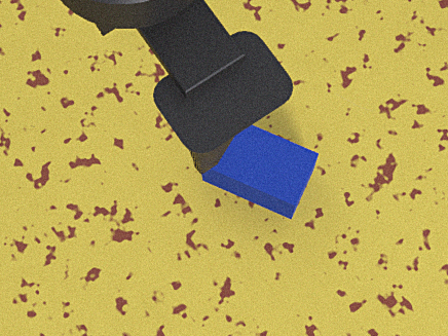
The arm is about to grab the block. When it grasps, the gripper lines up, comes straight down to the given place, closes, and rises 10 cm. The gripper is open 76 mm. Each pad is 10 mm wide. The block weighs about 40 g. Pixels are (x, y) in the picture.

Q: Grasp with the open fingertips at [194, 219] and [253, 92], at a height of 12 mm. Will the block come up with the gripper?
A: Yes
